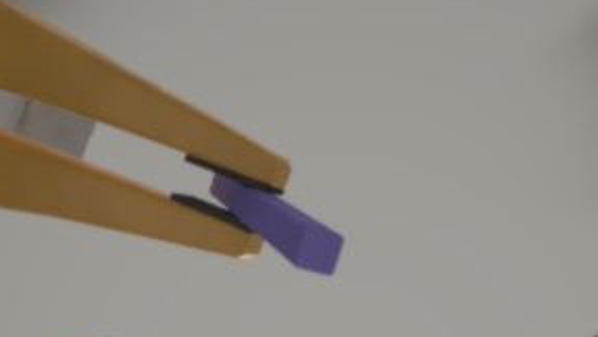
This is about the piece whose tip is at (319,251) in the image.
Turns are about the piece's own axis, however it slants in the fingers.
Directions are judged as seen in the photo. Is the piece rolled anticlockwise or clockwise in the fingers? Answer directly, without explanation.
Anticlockwise
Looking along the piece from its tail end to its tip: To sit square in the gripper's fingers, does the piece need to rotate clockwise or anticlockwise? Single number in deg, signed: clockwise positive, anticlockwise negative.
-4
